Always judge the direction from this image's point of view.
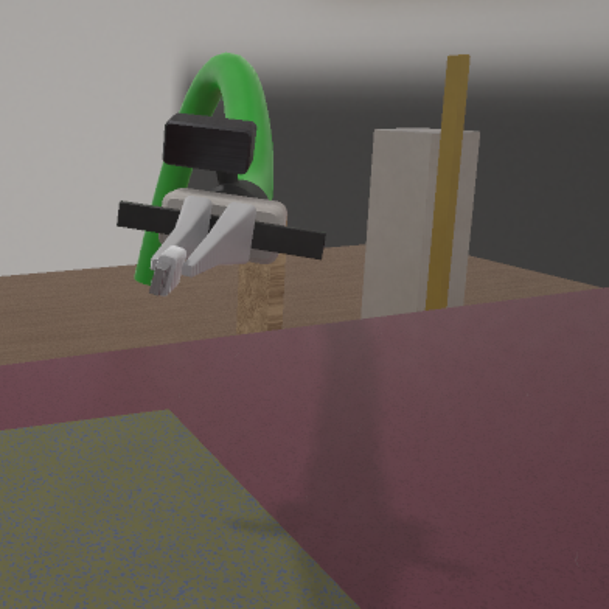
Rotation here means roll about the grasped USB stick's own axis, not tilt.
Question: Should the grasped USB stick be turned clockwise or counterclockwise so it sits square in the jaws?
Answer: counterclockwise
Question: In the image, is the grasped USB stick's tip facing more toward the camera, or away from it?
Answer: toward
